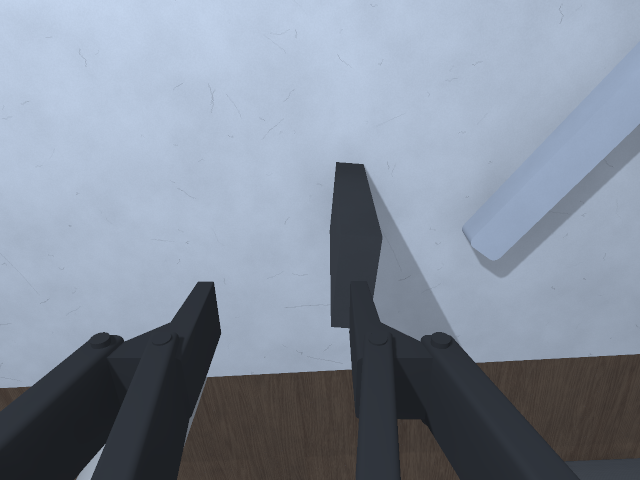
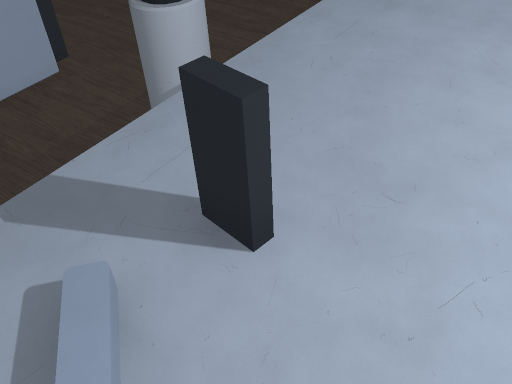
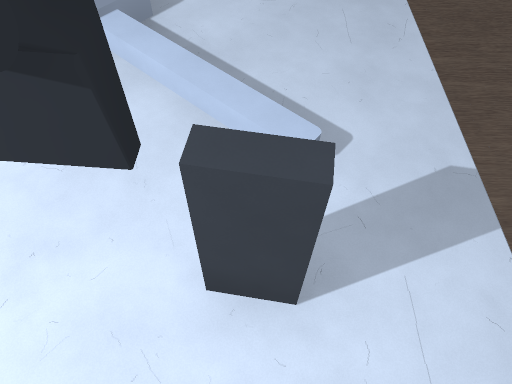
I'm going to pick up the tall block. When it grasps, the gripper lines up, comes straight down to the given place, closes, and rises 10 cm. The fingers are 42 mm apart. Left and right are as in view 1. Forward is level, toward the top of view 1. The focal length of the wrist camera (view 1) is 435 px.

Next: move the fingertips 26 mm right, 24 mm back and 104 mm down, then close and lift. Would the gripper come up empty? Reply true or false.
false
